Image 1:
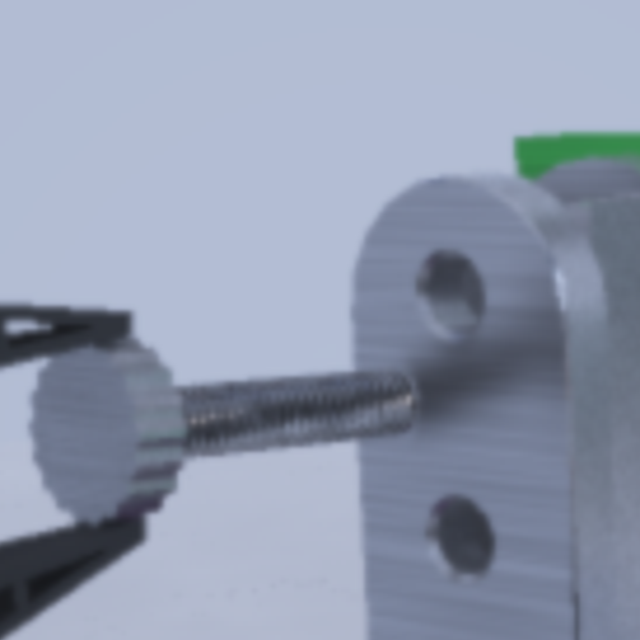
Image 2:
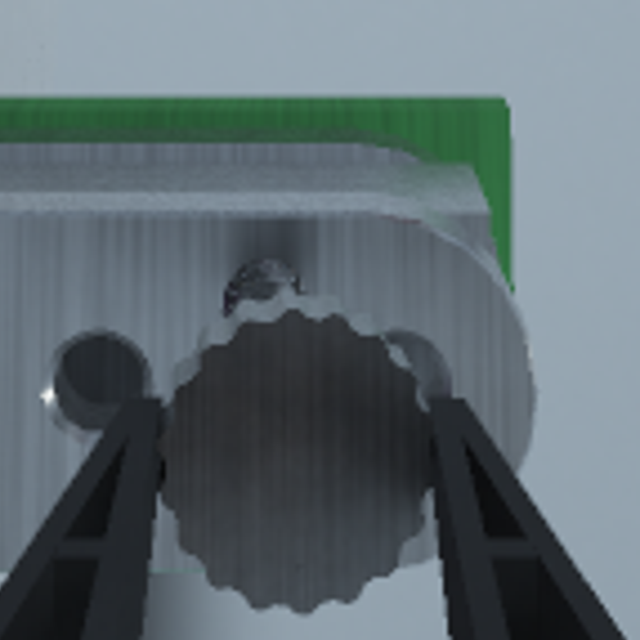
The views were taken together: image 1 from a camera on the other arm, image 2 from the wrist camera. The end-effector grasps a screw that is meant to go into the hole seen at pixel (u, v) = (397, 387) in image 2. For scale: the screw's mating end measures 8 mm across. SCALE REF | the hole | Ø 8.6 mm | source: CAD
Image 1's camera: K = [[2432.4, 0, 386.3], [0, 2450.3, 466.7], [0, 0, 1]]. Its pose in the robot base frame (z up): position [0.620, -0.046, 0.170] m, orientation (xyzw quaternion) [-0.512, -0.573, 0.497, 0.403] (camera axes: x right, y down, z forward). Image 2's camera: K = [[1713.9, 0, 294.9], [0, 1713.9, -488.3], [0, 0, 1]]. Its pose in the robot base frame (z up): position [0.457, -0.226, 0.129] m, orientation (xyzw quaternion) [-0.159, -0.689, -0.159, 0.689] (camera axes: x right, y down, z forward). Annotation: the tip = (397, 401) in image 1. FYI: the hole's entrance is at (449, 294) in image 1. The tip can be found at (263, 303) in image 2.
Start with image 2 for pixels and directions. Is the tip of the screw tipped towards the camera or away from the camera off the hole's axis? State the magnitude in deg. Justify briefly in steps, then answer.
If it were straight, the screw would be seen about 18° from end-on
It's seen about 13° from end-on
Its tail end leans 18 - 13 = 5° towards the camera, so its tip points away from the camera
So: 5 deg away
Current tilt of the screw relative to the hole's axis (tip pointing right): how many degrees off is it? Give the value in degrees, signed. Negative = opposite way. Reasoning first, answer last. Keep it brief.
Tip at (263, 303)
30 mm back along its center line: (284, 396)
If it were straight, that would be at (256, 433)
The difference has a component of 29.6 px right
At about 13.05 px/mm, that's 29.6 / 13.05 = 2.3 mm
Its tail end leans asin(2.3 / 30) = 4° that way, so its tip points left
So: -4
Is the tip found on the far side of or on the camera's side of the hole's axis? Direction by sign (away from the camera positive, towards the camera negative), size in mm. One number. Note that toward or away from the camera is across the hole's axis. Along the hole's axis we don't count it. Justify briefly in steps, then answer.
Image 2: tip at (263, 303), hole at (397, 387)
Image 1: tip at (397, 401), hole at (449, 294)
Let g be the gap along the axis, d the offset away from image 2's camera, and s the offset to the right in image 2
s ≈ -12.1 mm
In image 2 it looks -8.8 mm out along the axis: 0.34 g + 0.93 d + 0.09 s = -8.8
In image 1 it looks 8.1 mm out along the axis: 0.66 g - 0.75 d - 0.09 s = 8.1
Solving: g = 0.8 mm, d = -8.6 mm
So: -8.6
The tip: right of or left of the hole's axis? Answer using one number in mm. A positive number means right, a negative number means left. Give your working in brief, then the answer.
Tip at (263, 303), hole at (397, 387)
Gap along the axis ≈ 1.0 mm
Pushed straight in, it lands at (264, 299)
Its miss has a component of 128.1 px left
Scale that way ≈ 10.62 px/mm
Offset = 128.1 / 10.62 = 12.1 mm
So: -12.1
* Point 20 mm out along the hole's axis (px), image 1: (328, 316)
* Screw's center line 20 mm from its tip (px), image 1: (265, 414)
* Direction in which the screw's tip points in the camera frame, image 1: [0.73, -0.09, 0.68]
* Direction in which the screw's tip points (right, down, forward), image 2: [-0.07, 0.21, 0.98]
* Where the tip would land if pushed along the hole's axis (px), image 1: (402, 400)
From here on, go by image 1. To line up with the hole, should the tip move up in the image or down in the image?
Up
